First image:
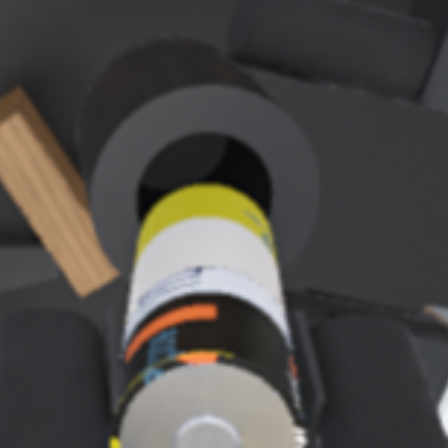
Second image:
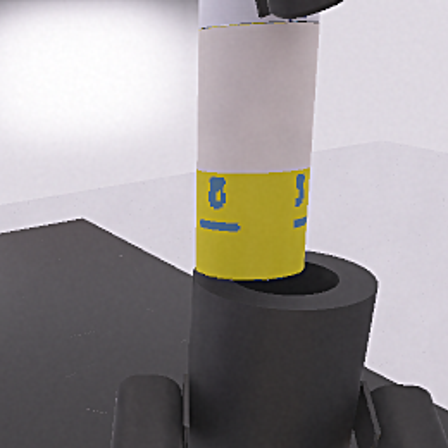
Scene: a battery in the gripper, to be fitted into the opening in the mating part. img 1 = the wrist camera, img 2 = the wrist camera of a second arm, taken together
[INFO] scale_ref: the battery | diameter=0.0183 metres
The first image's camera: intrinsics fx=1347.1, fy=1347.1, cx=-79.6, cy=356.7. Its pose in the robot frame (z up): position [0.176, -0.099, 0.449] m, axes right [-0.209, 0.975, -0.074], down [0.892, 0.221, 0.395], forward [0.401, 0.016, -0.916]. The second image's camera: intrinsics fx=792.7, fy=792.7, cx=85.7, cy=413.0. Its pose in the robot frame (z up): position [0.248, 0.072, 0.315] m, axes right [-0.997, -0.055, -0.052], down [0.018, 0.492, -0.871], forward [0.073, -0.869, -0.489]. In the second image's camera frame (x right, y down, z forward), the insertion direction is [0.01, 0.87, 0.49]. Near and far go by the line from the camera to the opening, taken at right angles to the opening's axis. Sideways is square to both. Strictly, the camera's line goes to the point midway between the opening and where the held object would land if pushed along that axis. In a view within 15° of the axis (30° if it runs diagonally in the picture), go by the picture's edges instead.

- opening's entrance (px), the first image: [204, 199]
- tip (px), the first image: [204, 248]
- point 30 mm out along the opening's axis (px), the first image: [237, 262]
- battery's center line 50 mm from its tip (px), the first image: [206, 384]
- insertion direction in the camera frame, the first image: [0.07, -0.36, 0.93]
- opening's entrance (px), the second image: [283, 275]
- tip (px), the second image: [248, 269]
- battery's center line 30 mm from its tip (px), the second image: [256, 80]
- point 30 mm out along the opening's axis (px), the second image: [304, 92]
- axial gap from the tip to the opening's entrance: 1.8 mm
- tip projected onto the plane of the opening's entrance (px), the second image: [247, 279]
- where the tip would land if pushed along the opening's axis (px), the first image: [203, 244]
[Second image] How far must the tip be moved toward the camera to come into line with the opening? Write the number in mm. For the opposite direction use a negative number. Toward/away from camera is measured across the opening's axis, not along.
-2.8
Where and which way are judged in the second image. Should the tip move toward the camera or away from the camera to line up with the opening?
away
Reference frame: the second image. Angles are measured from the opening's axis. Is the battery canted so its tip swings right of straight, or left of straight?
Right
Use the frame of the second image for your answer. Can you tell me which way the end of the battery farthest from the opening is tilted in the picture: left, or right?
Left
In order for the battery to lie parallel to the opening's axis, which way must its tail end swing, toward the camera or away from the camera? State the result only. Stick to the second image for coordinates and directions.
toward
